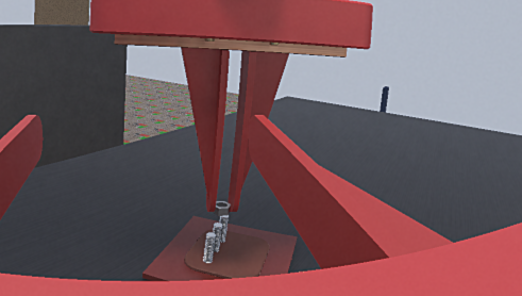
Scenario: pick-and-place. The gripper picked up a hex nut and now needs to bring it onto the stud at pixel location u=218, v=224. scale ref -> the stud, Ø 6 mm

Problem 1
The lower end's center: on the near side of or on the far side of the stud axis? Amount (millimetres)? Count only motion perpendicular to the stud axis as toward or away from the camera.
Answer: 22.7 mm to the near side
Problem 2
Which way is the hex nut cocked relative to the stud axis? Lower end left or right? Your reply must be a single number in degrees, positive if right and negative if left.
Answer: 0
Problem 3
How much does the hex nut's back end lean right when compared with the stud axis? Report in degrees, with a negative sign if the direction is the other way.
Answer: 0
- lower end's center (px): (220, 212)
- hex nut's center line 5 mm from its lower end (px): (221, 204)
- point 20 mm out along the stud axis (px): (221, 197)
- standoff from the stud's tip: 20.5 mm
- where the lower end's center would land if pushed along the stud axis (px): (217, 241)
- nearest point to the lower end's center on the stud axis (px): (221, 196)
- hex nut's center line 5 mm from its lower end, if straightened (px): (221, 204)
